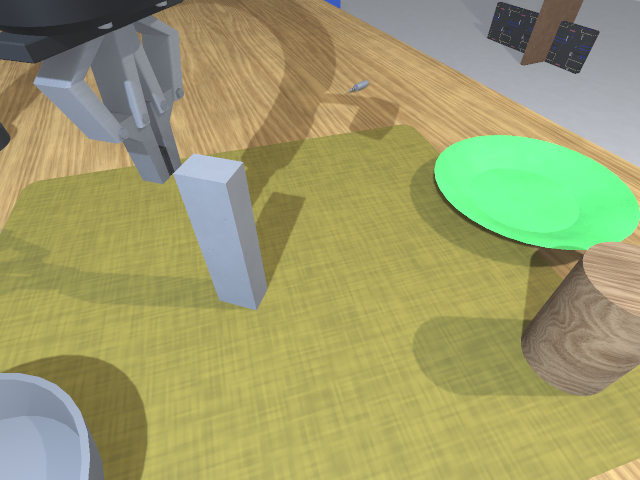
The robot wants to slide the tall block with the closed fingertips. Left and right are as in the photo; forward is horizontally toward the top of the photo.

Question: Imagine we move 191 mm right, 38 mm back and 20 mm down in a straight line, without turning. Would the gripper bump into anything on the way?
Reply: Yes.
